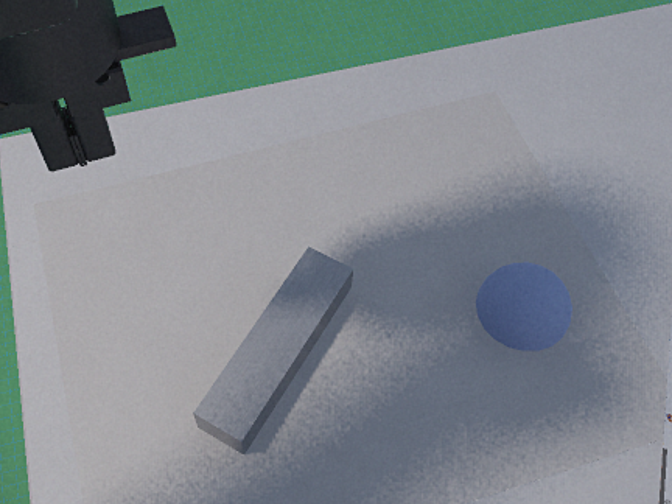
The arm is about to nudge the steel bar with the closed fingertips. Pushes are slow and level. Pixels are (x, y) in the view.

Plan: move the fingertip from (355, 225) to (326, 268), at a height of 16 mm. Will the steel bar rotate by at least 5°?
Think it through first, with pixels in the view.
In the view, it goes mostly down.
The center of mass is at (277, 345).
The push's line passes through the center of mass.
Pushing down, through the center of mass, slides it with almost no turn.
Answer: No.
